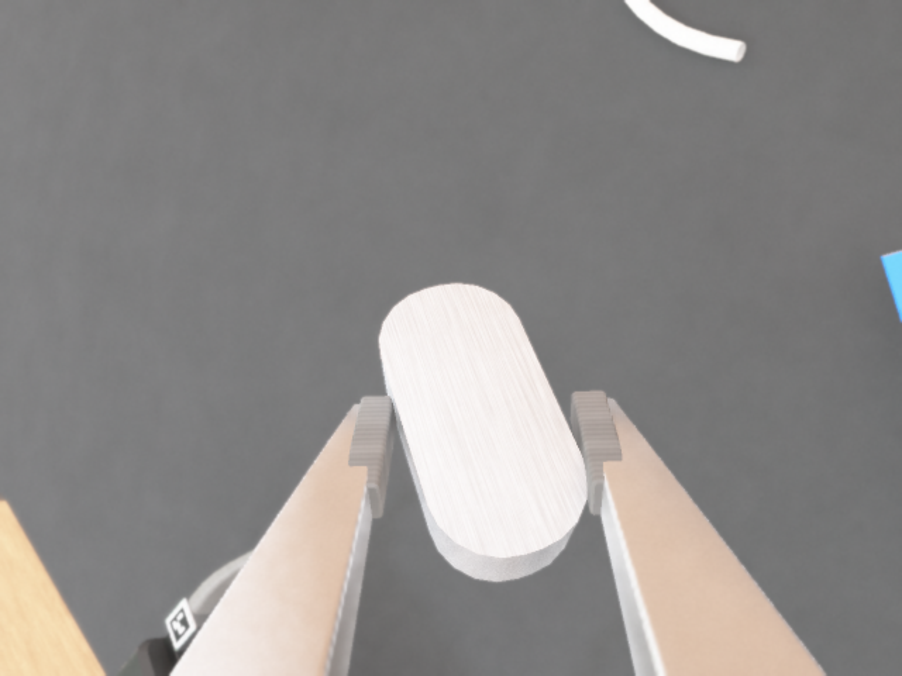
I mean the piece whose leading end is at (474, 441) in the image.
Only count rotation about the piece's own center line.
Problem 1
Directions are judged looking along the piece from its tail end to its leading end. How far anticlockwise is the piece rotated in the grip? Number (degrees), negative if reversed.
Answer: 18
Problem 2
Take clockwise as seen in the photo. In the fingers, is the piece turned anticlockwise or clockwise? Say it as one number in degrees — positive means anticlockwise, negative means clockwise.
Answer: 18
